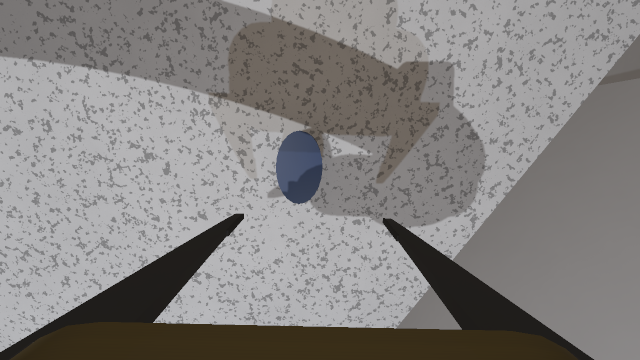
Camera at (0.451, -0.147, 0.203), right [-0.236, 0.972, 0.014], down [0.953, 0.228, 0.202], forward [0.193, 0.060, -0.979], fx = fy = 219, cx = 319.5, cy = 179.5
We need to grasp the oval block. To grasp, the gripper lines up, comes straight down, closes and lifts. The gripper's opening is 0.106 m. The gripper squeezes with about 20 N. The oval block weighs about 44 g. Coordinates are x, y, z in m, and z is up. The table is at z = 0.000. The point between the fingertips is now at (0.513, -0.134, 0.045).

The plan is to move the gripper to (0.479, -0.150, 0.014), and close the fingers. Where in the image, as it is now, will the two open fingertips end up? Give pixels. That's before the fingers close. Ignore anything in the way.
(244, 163) and (365, 167)

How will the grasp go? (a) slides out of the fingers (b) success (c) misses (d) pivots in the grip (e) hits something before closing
b
